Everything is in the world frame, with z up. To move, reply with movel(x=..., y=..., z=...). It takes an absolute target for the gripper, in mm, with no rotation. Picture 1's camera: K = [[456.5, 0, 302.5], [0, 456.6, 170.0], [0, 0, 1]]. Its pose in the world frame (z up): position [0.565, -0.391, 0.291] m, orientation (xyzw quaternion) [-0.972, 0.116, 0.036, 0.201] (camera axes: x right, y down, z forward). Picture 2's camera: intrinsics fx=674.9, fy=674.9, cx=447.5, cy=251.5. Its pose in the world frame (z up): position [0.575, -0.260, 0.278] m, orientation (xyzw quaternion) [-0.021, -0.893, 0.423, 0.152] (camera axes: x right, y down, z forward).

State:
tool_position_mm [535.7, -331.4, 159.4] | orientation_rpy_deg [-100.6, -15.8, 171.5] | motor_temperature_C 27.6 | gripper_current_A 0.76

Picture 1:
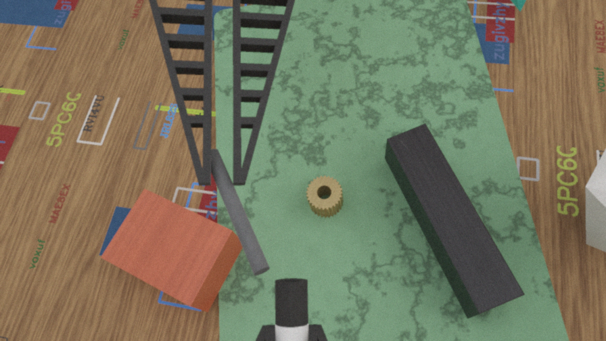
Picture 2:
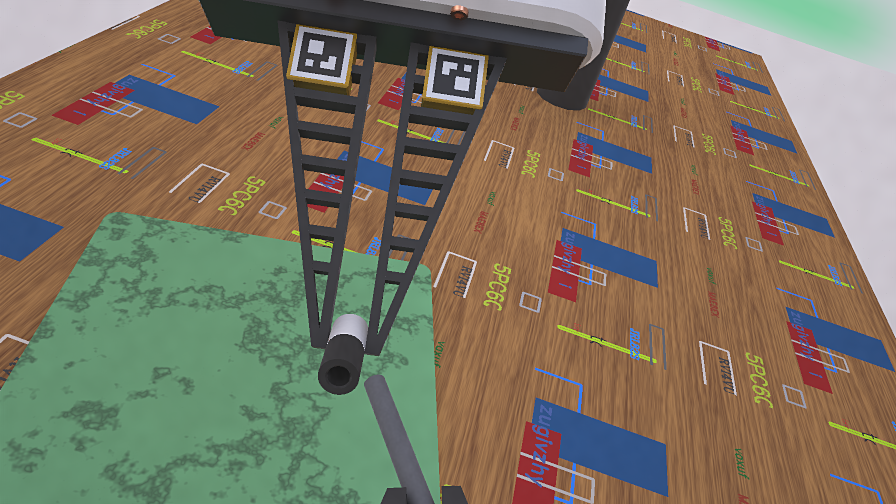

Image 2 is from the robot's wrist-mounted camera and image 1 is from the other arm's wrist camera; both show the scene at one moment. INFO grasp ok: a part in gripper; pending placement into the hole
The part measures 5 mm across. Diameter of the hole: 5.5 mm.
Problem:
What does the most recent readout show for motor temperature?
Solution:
27.6 C

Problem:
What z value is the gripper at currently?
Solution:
159.4

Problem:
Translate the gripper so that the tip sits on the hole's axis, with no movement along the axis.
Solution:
movel(x=543.9, y=-332.5, z=156.8)
